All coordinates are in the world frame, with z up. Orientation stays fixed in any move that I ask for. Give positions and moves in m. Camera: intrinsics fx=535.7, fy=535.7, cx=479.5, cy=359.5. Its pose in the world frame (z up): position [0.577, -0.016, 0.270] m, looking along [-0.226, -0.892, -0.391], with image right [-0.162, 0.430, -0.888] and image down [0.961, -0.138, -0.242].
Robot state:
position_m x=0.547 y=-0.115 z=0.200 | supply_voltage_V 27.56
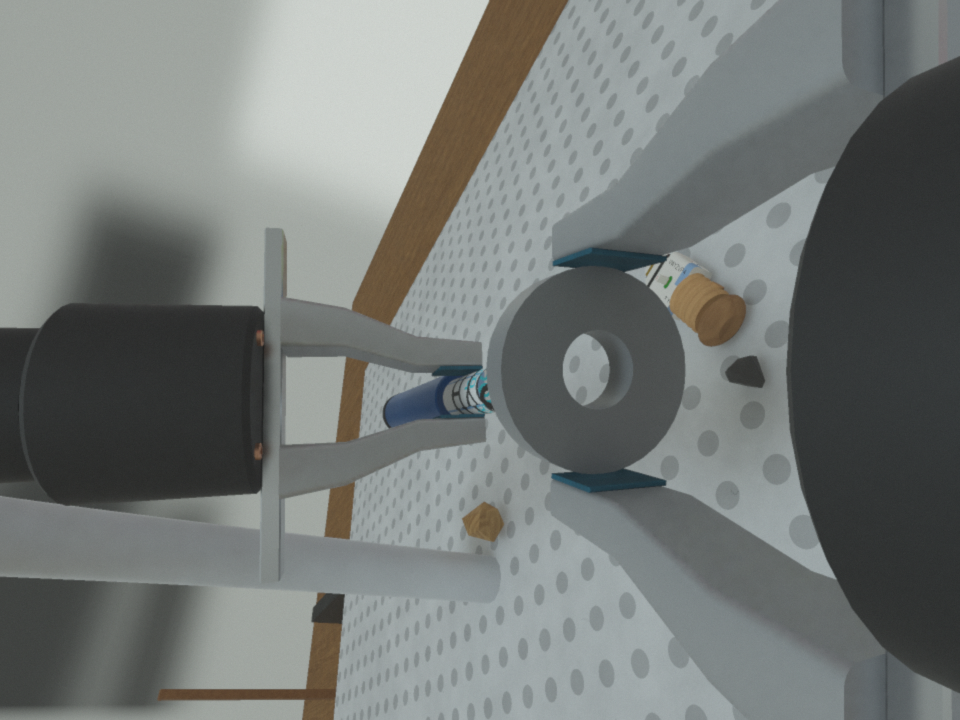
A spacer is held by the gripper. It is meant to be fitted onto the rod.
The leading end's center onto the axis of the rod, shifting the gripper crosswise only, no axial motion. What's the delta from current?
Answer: x=-0.002 y=0.000 z=-0.003
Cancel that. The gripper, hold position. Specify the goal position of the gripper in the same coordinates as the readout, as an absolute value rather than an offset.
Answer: x=0.547 y=-0.115 z=0.200
